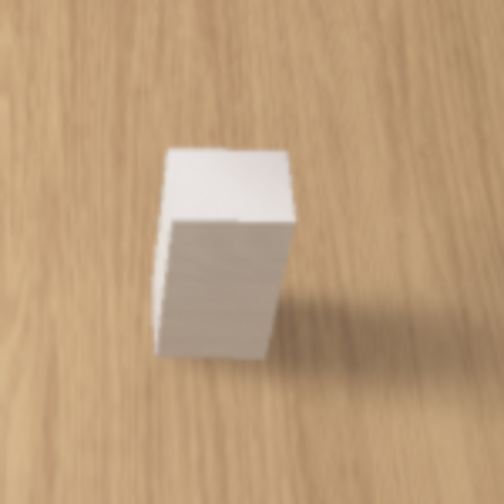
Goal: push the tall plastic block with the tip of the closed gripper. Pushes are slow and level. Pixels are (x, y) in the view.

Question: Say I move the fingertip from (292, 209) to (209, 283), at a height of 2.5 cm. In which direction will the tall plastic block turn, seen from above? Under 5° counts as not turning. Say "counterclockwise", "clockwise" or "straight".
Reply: clockwise
